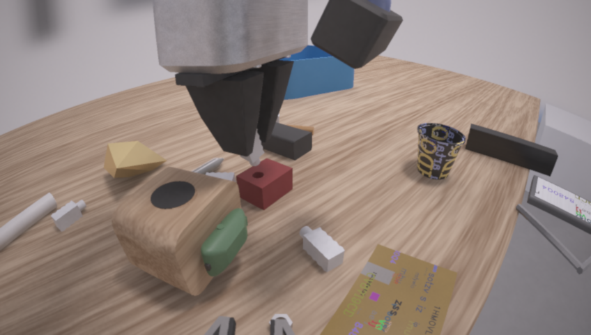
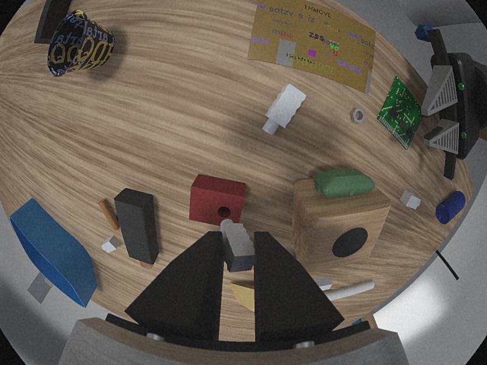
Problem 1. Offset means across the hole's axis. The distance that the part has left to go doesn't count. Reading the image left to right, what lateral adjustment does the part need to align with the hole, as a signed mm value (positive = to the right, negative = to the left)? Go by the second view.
-2.6 mm
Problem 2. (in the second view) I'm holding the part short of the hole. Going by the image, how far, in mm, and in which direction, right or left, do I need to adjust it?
2.6 mm, left
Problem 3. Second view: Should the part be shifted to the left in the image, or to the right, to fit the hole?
It should be shifted to the left.
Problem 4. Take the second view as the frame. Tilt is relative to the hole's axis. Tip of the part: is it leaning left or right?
Left.
